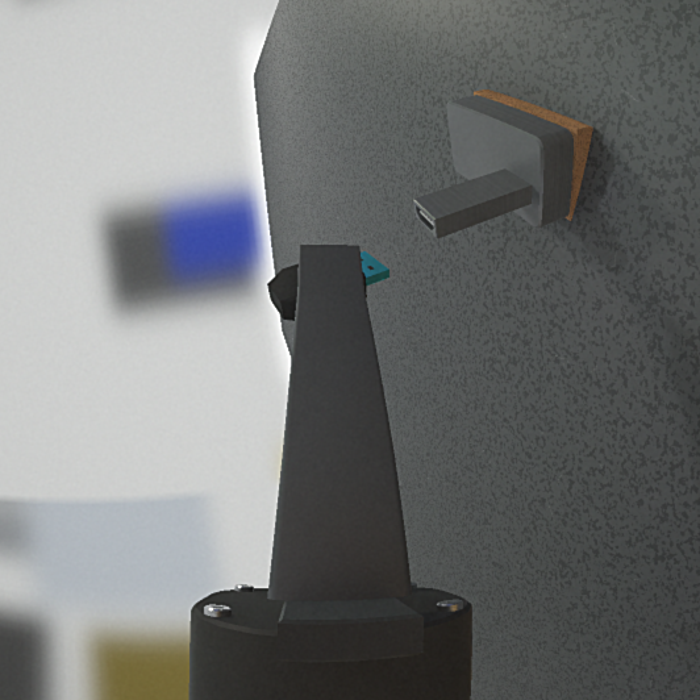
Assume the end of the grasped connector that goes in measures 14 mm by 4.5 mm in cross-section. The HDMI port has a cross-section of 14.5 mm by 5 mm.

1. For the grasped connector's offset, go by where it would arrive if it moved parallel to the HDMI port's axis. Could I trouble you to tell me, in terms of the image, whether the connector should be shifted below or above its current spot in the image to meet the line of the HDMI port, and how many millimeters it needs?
Above, 9.6 mm
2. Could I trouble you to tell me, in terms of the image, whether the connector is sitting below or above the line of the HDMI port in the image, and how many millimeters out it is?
Below, 9.6 mm
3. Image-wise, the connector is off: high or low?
Low
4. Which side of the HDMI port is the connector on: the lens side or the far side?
the lens side
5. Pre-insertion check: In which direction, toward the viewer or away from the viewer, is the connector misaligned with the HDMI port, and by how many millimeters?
Toward the viewer, 18.7 mm
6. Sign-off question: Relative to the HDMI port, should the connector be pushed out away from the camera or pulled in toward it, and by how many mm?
Out away from the camera, 18.7 mm
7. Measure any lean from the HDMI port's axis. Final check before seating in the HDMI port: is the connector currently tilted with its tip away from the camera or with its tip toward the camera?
It is tilted with its tip 15° away from the camera.
